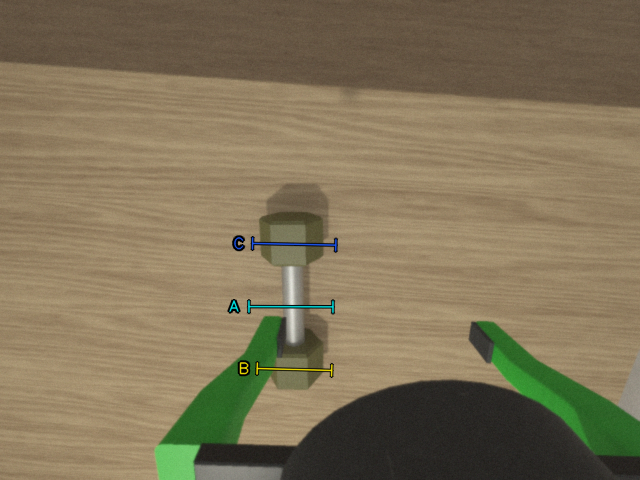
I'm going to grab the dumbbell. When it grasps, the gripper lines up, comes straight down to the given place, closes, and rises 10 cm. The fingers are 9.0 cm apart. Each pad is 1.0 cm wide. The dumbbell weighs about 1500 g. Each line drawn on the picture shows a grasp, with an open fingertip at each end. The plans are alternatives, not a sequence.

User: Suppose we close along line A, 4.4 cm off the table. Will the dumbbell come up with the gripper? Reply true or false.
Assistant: false

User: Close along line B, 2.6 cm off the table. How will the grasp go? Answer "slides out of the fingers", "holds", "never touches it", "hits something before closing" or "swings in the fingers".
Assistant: swings in the fingers
